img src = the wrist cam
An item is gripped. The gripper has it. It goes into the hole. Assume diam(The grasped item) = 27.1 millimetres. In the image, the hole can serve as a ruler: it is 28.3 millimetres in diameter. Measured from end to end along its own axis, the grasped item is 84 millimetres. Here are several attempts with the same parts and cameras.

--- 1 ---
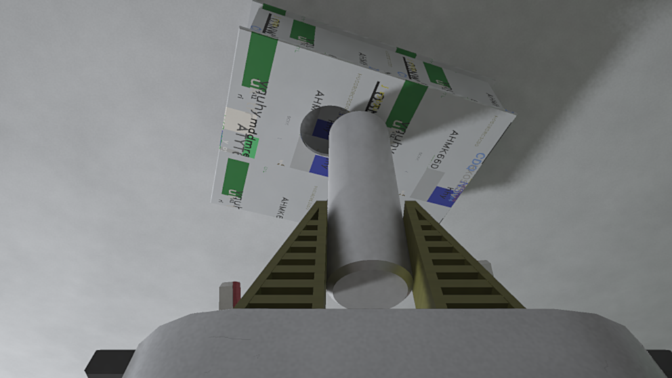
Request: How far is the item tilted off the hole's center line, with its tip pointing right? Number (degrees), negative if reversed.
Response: 0
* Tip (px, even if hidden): (358, 134)

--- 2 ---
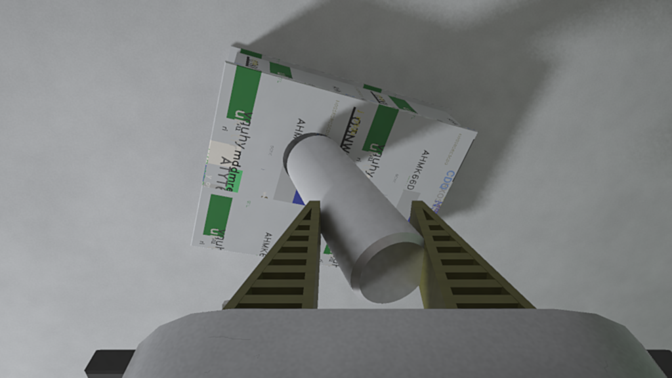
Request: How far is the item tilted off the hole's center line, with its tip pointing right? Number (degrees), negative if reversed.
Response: -11
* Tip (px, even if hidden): (314, 161)

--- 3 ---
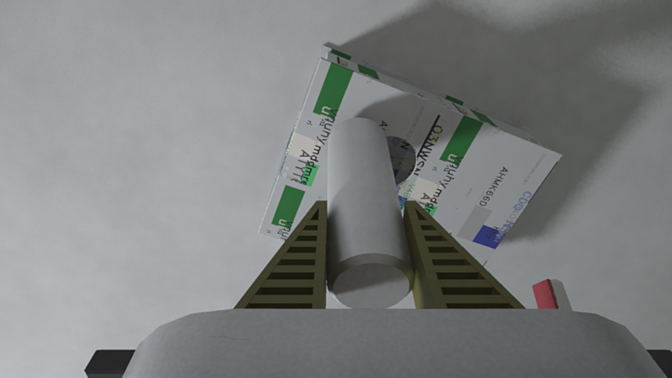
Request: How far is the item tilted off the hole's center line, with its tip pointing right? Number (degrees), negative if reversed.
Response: 2
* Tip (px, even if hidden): (357, 141)

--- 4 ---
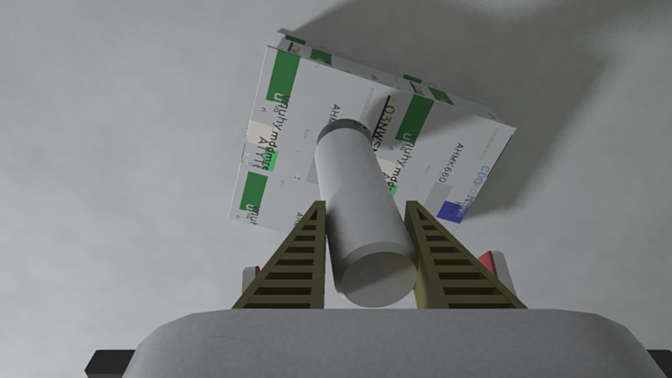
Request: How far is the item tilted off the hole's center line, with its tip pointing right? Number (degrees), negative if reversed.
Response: -7
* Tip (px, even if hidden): (342, 152)

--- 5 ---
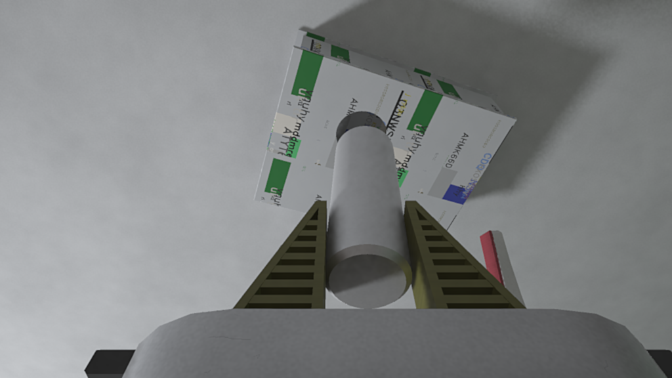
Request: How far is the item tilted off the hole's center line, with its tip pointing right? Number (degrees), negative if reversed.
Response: 3
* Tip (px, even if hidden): (364, 150)

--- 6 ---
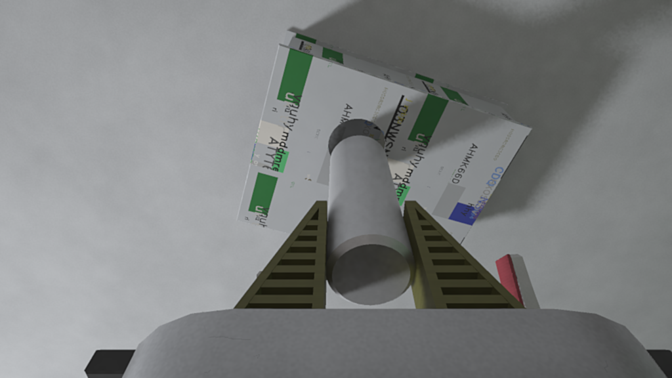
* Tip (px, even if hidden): (358, 160)

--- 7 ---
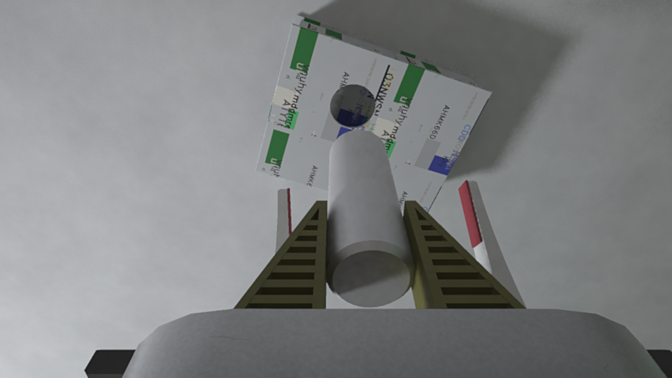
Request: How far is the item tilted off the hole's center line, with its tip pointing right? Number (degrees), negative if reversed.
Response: 0
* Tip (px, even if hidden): (357, 154)

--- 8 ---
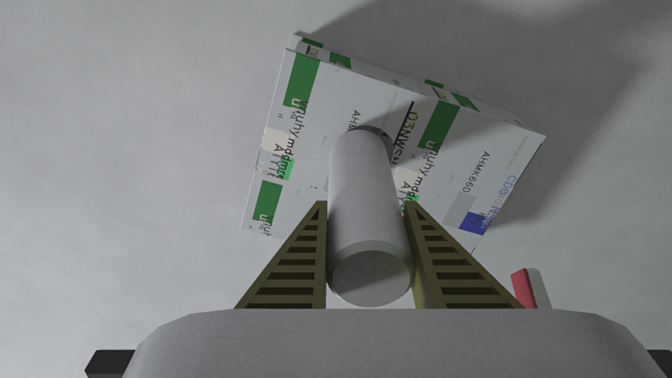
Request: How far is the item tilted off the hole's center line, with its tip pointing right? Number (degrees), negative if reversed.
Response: 0
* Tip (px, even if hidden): (357, 154)
